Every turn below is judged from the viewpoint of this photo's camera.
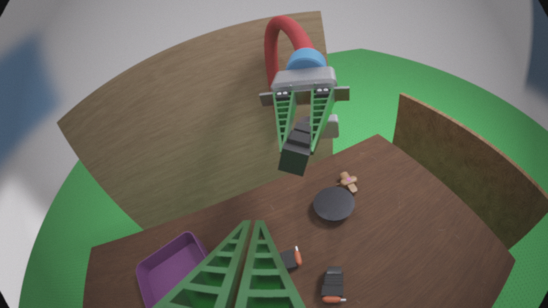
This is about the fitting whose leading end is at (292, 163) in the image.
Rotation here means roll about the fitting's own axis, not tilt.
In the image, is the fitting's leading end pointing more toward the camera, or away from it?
toward
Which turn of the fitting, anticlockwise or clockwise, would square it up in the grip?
anticlockwise
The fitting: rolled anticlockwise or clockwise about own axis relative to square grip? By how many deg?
clockwise, 19°
